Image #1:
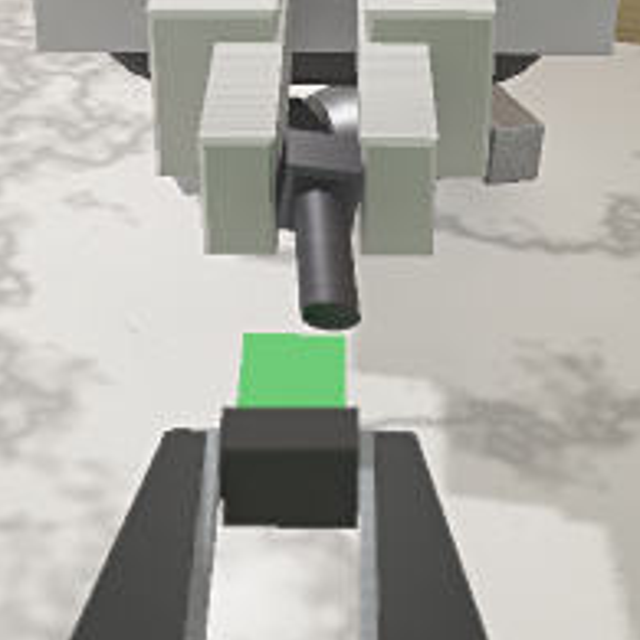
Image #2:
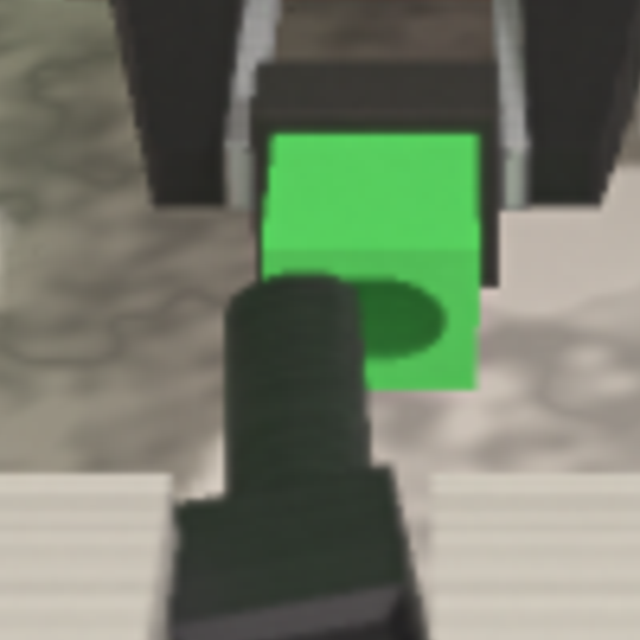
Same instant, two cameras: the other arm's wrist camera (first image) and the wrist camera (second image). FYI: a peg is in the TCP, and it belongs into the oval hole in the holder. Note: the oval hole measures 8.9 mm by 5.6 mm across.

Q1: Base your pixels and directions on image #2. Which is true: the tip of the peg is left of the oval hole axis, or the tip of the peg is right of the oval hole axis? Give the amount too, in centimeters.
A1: left, 0.5 cm

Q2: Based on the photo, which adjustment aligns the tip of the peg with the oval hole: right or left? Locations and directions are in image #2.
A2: right

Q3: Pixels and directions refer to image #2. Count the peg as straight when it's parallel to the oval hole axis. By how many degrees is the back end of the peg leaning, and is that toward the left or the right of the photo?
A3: 4°, toward the right.

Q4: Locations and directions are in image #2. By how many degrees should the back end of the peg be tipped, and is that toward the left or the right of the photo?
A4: 4°, toward the left.

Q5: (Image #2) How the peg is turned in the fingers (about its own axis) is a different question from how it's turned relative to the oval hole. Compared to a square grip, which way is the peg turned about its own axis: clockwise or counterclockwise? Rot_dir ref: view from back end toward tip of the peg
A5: counterclockwise

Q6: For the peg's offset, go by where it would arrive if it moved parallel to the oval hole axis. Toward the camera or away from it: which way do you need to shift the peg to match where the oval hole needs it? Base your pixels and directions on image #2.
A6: Away

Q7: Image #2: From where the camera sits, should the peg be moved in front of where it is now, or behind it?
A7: behind
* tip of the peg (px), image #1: [330, 316]
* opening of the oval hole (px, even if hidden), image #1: [295, 363]
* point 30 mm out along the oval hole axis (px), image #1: [301, 236]
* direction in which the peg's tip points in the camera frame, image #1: [0.05, 0.50, -0.86]
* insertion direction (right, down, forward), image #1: [-0.01, 0.50, -0.87]
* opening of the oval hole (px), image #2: [371, 320]
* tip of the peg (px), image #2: [292, 308]
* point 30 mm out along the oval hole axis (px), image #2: [358, 597]
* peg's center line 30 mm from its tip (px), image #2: [303, 594]
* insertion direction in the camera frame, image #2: [0.00, -0.56, 0.83]
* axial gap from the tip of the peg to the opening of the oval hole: 0.5 cm
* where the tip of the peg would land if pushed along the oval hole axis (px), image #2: [295, 265]
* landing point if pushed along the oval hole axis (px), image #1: [329, 341]
